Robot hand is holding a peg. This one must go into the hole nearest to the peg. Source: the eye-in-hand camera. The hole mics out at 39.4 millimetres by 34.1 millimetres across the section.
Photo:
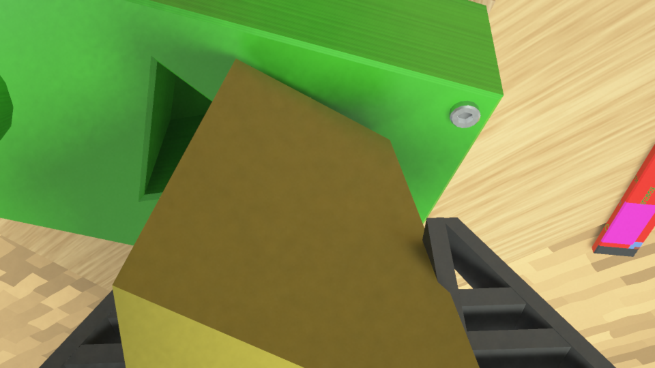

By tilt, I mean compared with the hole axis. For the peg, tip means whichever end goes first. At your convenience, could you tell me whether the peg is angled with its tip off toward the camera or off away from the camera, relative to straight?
Away
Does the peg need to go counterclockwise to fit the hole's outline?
No
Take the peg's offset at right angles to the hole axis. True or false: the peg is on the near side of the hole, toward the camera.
True
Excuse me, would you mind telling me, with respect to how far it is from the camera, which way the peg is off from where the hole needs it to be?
Too near the camera
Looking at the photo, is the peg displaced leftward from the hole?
No
